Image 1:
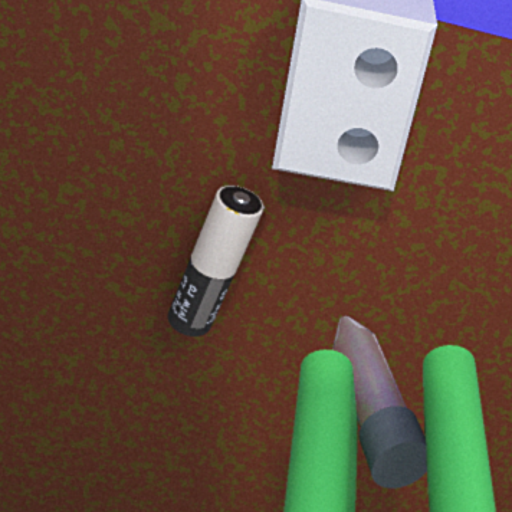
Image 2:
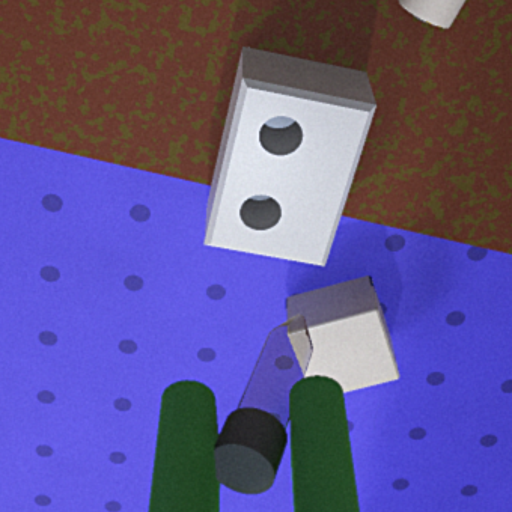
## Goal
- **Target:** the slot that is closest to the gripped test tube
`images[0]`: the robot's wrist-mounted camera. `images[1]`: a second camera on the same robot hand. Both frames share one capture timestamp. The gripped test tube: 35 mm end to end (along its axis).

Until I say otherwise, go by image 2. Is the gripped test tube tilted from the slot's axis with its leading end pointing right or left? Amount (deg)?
right, 17 deg
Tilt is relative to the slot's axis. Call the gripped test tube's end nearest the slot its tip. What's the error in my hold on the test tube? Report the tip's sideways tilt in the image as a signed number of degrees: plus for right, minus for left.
17°
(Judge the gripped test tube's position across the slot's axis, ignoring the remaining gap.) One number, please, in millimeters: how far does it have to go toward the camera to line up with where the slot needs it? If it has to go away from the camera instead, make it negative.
+1 mm
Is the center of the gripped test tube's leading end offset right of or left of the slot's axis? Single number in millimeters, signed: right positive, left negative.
1
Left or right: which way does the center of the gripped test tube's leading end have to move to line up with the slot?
left
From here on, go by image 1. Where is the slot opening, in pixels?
[357, 146]
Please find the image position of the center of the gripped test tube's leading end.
[344, 320]
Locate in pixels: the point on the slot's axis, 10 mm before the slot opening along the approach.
[357, 165]
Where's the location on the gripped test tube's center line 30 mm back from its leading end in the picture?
[391, 438]
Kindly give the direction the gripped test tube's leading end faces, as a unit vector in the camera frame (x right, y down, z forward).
[-0.30, -0.48, 0.82]
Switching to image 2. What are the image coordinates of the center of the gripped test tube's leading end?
[299, 318]
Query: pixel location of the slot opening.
[280, 136]
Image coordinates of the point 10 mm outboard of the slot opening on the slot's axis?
[282, 155]
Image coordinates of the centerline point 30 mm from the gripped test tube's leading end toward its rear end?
[252, 442]
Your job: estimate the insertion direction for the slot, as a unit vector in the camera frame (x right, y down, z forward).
[-0.01, -0.51, 0.86]
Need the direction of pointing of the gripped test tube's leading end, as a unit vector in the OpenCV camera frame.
[0.28, -0.49, 0.83]
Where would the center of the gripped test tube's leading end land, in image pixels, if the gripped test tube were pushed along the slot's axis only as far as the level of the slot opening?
[284, 139]
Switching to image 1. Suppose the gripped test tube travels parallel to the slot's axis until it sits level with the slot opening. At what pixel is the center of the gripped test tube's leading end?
[354, 143]
